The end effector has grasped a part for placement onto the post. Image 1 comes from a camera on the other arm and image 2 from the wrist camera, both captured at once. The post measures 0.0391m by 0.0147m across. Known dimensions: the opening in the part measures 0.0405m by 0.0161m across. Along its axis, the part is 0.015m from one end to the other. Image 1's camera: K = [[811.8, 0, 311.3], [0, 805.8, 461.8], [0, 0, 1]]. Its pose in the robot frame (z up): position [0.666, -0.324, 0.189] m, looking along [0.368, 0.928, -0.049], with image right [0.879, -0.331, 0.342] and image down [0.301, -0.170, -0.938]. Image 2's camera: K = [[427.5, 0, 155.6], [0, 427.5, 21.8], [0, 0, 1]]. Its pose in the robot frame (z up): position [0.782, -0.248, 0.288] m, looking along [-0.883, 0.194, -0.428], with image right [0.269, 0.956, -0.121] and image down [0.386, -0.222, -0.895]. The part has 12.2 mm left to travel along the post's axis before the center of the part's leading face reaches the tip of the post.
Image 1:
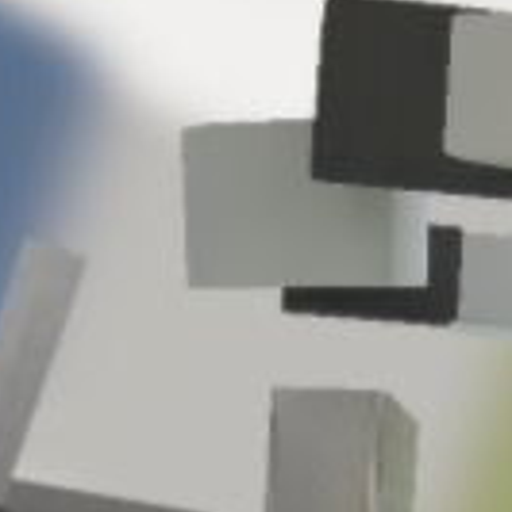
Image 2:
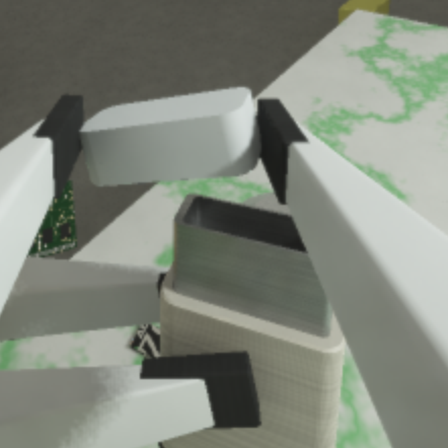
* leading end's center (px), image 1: (325, 286)
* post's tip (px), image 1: (355, 408)
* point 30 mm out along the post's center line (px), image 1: (368, 206)
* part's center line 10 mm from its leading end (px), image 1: (325, 201)
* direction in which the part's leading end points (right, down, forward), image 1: [0.01, 0.98, 0.21]
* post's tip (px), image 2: (253, 223)
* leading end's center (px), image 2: (175, 162)
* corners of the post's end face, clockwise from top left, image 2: (188, 192), (335, 223), (337, 263), (171, 222)
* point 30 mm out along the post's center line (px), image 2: (259, 111)
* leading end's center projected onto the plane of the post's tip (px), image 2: (175, 204)
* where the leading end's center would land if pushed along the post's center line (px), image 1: (318, 386)
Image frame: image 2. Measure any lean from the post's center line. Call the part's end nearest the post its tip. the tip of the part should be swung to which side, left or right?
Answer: left
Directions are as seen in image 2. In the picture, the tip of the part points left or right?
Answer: right
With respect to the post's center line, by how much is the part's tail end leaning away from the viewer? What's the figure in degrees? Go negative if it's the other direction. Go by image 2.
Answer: +4
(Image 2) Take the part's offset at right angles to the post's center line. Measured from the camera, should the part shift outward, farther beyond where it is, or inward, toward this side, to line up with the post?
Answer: Inward
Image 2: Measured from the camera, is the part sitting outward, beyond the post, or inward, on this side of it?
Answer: Outward
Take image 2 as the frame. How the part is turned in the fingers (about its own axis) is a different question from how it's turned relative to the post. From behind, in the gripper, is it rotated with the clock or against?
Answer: with
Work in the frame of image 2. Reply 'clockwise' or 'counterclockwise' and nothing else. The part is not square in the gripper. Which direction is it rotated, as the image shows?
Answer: clockwise
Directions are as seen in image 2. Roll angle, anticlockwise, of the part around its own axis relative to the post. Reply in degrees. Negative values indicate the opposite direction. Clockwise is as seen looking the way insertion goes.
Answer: +1
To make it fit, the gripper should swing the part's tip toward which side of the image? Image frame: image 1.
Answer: Left
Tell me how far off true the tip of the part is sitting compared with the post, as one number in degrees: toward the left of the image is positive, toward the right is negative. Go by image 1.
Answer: -4°
